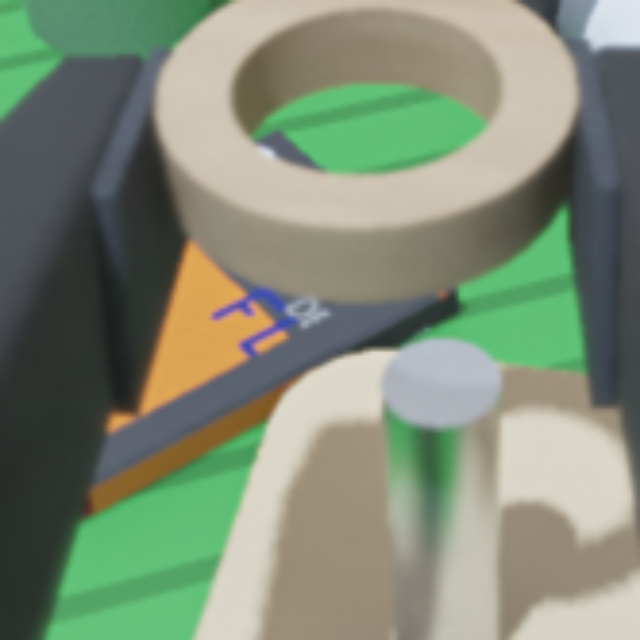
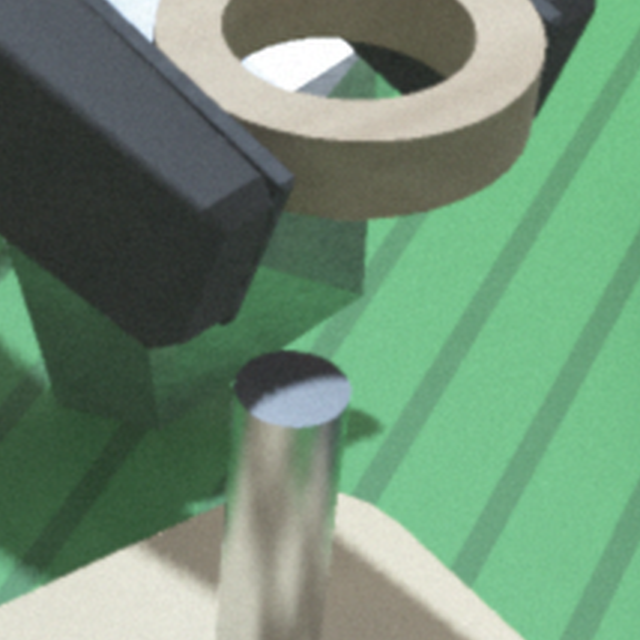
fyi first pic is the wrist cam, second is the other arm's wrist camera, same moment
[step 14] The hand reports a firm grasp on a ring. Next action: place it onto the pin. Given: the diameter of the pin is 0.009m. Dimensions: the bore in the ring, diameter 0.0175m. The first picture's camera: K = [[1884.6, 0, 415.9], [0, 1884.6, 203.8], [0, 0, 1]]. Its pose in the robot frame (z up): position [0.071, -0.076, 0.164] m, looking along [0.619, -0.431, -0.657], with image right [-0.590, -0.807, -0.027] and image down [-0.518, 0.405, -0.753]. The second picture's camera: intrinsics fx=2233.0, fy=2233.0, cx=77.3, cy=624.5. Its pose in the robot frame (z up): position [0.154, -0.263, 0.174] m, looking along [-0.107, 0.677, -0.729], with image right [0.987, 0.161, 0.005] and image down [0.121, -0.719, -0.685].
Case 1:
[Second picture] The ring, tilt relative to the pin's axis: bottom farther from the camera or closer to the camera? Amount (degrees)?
0 degrees
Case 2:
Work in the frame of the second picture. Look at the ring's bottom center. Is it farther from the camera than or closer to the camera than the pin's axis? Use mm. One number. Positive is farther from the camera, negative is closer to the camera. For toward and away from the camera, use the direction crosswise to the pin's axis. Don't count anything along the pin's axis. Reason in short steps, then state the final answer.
The second picture: bottom at (340, 107), pin at (292, 387)
The first picture: bottom at (370, 164), pin at (440, 382)
Let g be the gap along the axis, d the offset away from the second picture's camera, and s the offset to the right in the second picture
s ≈ 1.4 mm
In the second picture it looks 19.8 mm out along the axis: 0.76 g + 0.65 d = 19.8
In the first picture it looks 14.4 mm out along the axis: 0.69 g - 0.44 d + 0.58 s = 14.4
Solving: g = 22.4 mm, d = 4.3 mm
Answer: 4.3
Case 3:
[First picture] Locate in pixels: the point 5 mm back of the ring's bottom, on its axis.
(367, 105)
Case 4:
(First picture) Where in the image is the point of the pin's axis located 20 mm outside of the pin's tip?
(435, 176)
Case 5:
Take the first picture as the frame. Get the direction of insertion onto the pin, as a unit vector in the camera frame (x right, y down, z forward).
[0.03, 0.75, 0.66]
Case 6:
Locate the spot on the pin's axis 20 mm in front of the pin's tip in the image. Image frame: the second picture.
(314, 170)
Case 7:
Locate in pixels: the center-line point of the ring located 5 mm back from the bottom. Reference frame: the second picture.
(346, 45)
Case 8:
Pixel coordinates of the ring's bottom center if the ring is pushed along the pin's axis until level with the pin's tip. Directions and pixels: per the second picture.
(313, 353)
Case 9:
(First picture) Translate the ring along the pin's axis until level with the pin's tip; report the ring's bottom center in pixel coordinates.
(383, 398)
